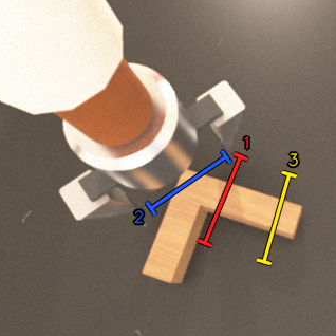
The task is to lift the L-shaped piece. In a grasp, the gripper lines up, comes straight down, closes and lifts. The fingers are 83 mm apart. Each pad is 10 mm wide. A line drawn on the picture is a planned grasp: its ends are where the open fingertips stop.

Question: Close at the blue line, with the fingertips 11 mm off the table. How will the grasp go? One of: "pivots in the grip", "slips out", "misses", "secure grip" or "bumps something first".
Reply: slips out
